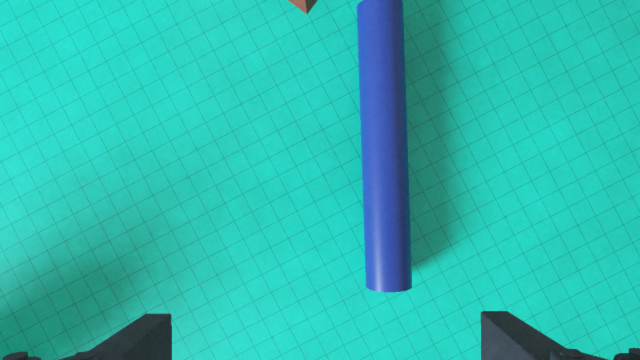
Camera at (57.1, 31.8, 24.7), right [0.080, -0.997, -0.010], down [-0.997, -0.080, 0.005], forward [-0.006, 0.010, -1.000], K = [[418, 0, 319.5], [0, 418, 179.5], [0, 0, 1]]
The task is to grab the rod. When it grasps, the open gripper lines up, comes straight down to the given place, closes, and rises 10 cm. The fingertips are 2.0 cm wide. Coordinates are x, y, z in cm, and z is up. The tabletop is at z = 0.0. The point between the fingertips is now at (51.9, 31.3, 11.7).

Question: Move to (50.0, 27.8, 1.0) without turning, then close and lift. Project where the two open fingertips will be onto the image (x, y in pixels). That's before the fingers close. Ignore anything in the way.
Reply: (299, 308) and (469, 307)

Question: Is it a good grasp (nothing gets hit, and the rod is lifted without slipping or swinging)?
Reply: No.

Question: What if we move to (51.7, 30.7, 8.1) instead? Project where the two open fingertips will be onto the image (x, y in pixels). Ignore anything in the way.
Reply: (219, 315) and (461, 313)

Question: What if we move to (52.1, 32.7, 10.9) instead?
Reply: (140, 328) and (430, 326)

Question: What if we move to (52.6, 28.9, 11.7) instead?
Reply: (251, 331) and (561, 329)

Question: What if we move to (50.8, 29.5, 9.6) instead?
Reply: (242, 357) and (507, 356)
